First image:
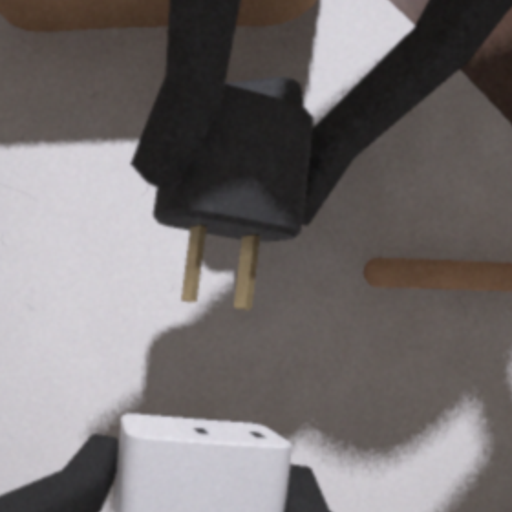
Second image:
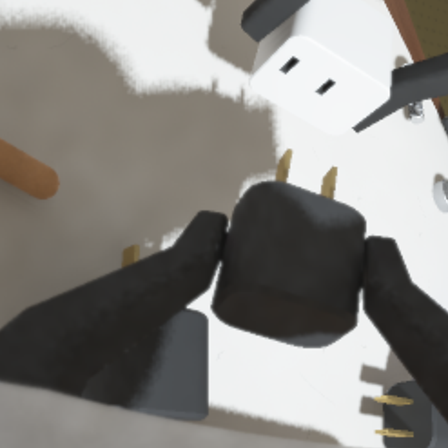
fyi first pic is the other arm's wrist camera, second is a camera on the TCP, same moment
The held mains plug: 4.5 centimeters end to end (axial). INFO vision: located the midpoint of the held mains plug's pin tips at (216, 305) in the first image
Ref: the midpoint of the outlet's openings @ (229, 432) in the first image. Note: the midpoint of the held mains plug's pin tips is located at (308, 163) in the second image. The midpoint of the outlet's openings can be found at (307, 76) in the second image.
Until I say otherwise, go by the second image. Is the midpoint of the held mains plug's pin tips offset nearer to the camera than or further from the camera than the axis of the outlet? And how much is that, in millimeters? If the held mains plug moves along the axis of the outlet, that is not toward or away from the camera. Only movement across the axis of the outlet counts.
Further, 4.0 mm
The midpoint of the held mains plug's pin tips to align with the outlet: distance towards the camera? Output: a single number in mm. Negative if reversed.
+4.0
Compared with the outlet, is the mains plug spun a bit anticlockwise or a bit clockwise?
anticlockwise
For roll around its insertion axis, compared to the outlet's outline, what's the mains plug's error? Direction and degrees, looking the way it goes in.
Counterclockwise 11°
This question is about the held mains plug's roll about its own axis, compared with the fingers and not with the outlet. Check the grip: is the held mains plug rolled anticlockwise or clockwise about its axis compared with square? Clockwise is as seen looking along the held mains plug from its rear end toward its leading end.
Clockwise
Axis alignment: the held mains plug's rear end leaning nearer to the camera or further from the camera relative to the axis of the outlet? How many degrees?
Nearer, 1°
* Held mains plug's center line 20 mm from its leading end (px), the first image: (227, 215)
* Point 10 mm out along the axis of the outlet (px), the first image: (234, 387)
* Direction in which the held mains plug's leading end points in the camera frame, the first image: [-0.12, 0.99, -0.02]
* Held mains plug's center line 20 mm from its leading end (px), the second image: (297, 227)
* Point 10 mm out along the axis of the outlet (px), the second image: (302, 102)
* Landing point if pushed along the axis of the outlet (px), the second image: (320, 88)
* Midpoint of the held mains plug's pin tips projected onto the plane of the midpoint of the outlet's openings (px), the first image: (202, 429)
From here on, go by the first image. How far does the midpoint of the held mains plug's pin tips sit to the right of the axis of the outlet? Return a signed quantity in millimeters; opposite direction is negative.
-5.9
